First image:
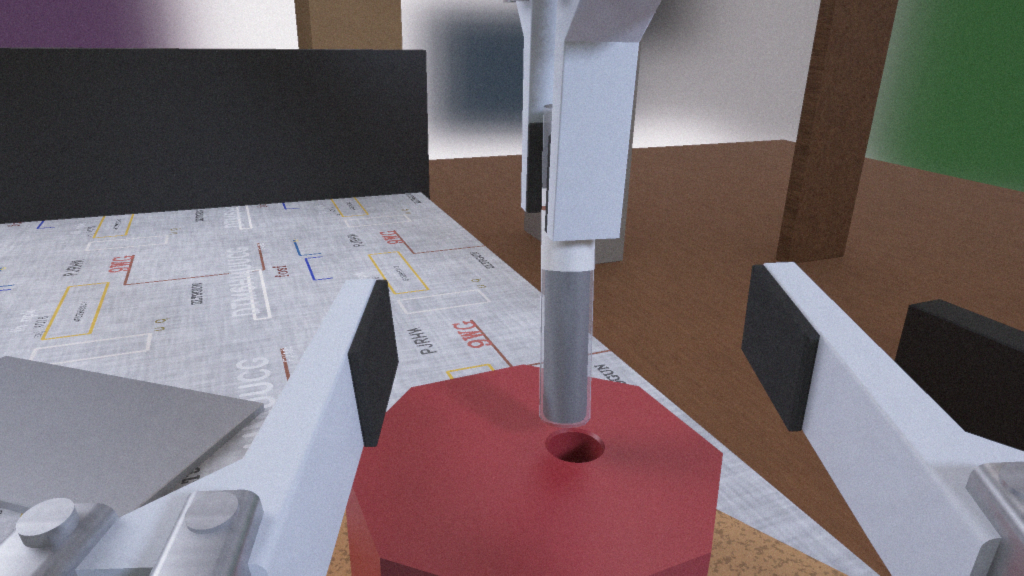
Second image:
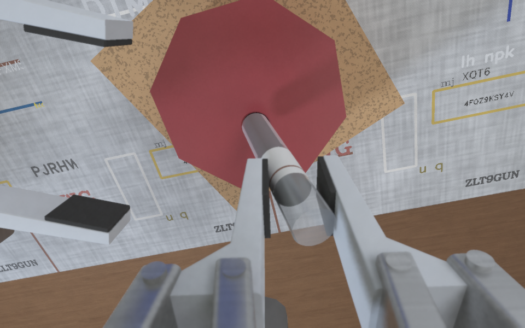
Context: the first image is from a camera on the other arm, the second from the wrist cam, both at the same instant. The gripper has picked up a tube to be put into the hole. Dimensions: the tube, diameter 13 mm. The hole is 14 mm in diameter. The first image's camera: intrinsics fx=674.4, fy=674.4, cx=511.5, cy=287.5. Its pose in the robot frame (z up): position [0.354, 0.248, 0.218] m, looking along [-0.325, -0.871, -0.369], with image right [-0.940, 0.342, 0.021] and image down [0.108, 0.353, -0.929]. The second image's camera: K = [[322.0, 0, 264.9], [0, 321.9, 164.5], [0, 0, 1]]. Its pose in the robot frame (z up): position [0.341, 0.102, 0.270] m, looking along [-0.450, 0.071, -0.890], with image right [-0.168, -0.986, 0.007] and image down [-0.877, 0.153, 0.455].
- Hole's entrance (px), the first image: (574, 444)
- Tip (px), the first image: (564, 420)
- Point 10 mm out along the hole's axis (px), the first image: (577, 411)
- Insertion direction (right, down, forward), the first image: [-0.02, 0.93, 0.37]
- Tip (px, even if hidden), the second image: (255, 125)
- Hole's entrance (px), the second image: (256, 125)
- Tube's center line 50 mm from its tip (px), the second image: (285, 177)
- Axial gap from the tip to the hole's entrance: 8.1 mm
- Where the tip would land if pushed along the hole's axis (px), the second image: (255, 119)
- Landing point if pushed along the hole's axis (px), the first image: (563, 446)
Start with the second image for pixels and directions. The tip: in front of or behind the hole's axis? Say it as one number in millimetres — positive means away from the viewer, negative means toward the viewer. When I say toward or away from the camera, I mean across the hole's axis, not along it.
-3.3
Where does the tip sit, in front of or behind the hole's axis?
In front
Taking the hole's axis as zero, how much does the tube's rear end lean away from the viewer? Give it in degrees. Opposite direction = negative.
1
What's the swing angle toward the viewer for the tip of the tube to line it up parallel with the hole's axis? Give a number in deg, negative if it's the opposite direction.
-1
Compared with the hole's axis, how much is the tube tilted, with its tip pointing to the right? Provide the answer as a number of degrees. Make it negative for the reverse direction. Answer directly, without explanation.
-13
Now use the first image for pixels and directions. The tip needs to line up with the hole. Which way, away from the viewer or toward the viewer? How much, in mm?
Away, 1.3 mm
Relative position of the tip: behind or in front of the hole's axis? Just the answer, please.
In front
